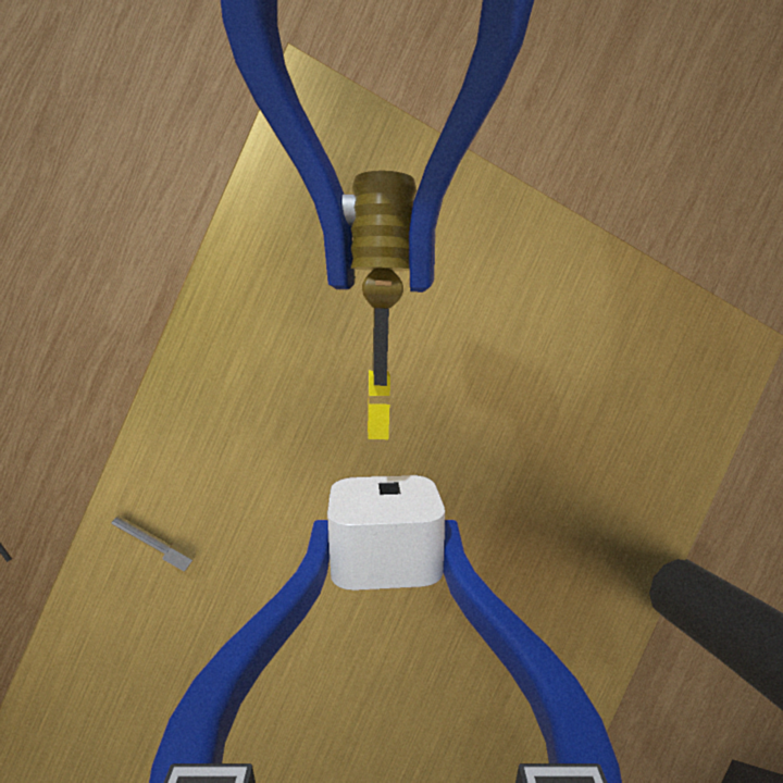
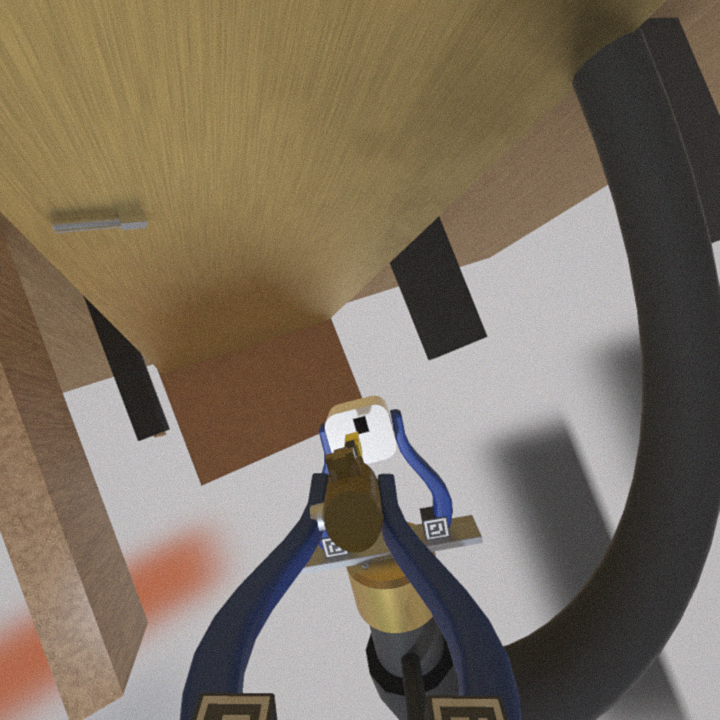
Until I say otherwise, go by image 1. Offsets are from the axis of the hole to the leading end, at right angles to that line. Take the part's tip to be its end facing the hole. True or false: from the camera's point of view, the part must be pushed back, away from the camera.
True
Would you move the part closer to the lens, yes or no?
No
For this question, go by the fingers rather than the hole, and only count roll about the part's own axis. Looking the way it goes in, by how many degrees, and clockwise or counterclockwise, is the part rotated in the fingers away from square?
It's rotated 16° counterclockwise away from square.
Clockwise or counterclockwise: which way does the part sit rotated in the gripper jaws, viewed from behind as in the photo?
Counterclockwise
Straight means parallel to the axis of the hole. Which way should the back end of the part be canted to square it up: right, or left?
It should be canted left.
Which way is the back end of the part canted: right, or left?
It's canted right.
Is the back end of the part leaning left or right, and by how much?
Right, 2°
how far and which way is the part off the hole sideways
4.1 mm left
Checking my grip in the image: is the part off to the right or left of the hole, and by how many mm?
Left, 4.1 mm
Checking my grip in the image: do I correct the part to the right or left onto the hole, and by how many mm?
Right, 4.1 mm
